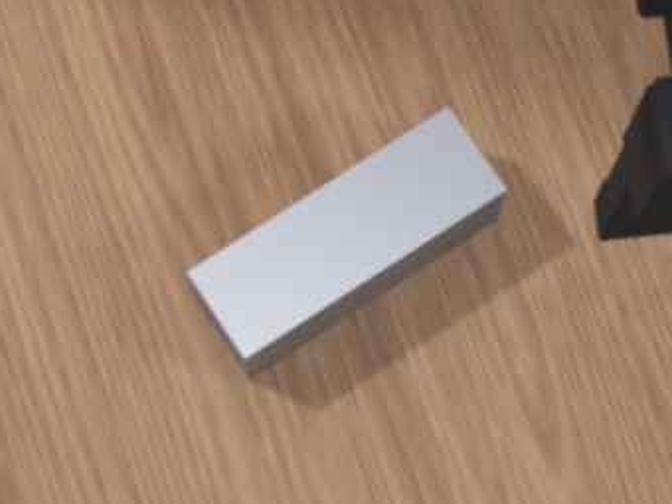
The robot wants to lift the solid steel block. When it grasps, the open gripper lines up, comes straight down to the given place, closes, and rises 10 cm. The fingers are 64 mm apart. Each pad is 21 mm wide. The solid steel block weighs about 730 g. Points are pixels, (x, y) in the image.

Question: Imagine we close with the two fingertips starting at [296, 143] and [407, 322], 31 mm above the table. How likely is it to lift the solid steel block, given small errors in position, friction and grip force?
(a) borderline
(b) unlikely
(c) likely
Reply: a
